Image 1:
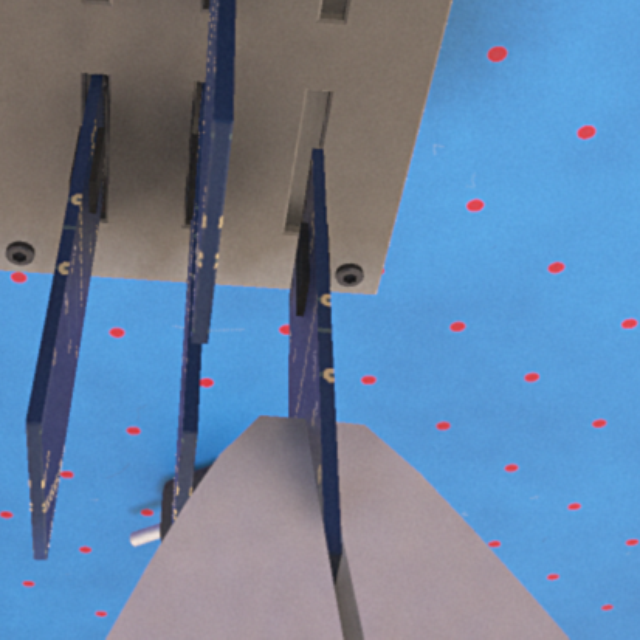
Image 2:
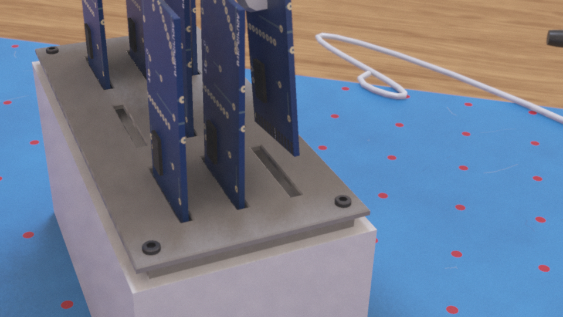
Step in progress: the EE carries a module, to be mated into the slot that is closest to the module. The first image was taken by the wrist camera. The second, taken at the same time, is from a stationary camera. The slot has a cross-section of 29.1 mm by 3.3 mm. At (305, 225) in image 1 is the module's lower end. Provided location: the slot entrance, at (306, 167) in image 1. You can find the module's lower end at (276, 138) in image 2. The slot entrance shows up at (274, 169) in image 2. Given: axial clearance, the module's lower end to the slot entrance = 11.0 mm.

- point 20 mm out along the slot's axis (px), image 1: (311, 268)
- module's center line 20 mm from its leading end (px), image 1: (307, 326)
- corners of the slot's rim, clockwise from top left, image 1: (307, 91), (330, 93), (304, 234), (284, 233)
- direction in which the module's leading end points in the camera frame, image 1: [0.03, -0.53, 0.85]
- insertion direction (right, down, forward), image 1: [0.00, -0.62, 0.78]
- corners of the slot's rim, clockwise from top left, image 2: (250, 146), (260, 144), (301, 194), (290, 196)
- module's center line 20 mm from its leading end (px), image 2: (271, 70)
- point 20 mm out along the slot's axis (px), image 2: (276, 107)
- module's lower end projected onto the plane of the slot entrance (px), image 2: (275, 171)
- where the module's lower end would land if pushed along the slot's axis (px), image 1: (302, 172)
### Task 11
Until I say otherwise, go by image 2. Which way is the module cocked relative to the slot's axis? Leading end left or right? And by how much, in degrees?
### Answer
5 degrees right
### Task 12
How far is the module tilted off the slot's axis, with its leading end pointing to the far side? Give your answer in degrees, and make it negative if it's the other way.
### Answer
-5
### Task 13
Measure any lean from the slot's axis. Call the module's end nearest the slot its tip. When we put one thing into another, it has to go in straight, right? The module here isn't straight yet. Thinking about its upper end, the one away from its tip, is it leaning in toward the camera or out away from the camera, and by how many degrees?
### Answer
Out away from the camera, 5 degrees.
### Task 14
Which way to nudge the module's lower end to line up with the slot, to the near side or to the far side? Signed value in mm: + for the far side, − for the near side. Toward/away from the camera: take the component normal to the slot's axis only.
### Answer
1.2
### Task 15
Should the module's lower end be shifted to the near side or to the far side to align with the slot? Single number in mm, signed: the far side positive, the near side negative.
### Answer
1.2
